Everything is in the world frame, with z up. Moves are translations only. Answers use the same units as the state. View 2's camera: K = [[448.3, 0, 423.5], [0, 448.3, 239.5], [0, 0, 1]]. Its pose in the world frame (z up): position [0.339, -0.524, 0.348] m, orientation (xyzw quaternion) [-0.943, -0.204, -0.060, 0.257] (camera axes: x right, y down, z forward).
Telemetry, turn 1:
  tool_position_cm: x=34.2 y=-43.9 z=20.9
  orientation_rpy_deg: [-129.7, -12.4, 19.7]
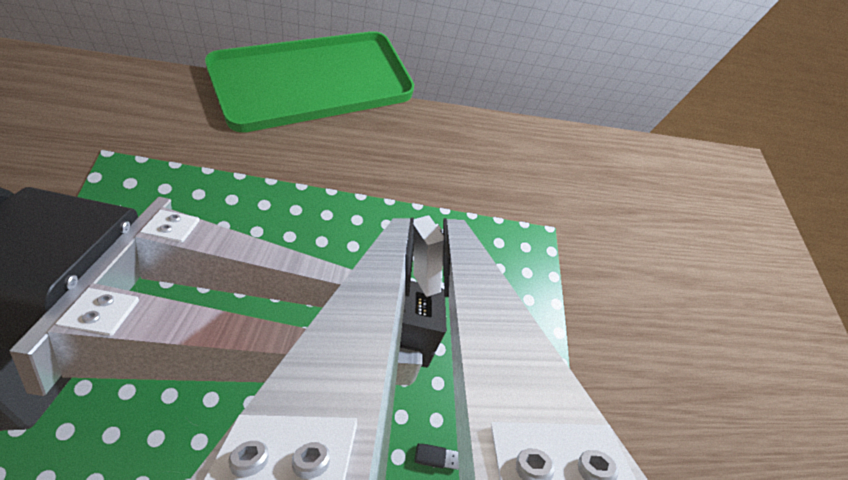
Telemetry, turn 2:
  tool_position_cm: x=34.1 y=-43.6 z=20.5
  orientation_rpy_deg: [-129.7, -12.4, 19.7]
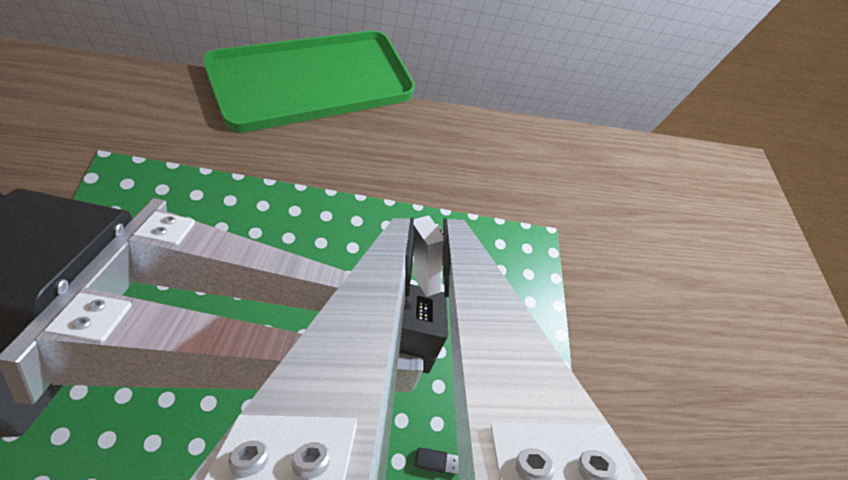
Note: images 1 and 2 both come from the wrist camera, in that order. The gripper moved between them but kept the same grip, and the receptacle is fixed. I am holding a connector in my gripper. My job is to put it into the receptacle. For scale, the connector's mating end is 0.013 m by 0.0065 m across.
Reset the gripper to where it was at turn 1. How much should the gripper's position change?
x=0.1 y=-0.3 z=0.4
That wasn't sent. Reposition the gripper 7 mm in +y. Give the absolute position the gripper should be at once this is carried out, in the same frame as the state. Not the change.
x=34.1 y=-42.9 z=20.5
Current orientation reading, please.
[-129.7, -12.4, 19.7]
